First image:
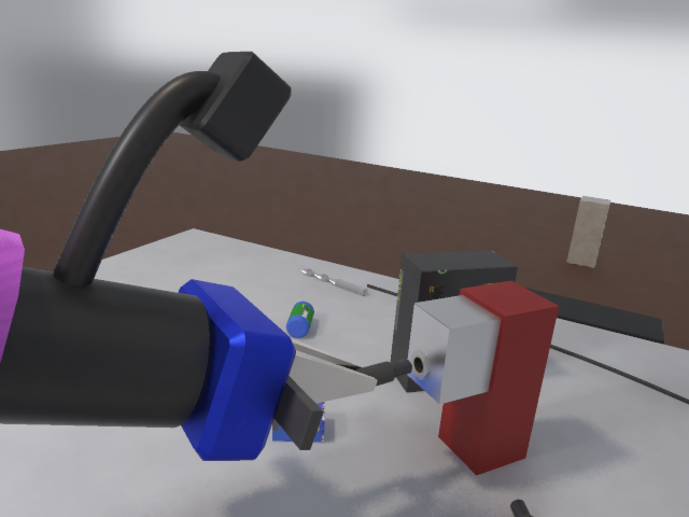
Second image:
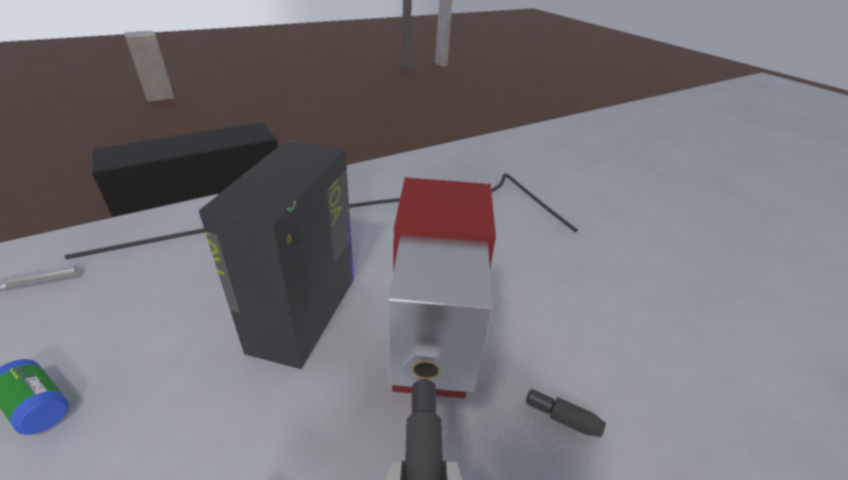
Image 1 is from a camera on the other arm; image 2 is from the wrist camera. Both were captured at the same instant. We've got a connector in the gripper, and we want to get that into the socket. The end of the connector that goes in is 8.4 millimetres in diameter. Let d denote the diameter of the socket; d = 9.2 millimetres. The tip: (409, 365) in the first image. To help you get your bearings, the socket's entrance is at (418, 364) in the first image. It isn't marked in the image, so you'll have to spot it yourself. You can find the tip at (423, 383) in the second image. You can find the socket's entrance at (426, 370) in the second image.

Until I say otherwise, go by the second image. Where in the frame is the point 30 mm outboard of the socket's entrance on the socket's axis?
(419, 451)
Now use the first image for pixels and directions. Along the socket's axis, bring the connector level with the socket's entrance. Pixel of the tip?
(418, 363)
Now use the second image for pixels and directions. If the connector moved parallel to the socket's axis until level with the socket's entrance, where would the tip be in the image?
(425, 368)
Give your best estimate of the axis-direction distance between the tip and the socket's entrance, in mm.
6 mm
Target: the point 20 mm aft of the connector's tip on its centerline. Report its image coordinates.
(423, 439)
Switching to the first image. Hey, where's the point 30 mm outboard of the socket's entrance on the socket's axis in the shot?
(373, 375)
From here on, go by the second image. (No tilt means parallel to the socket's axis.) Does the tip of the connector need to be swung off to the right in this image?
Yes.
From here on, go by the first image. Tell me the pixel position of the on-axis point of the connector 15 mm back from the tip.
(387, 371)
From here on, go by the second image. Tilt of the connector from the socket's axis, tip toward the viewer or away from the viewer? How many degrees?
0 degrees
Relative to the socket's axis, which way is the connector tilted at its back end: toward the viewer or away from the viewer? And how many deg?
0 degrees
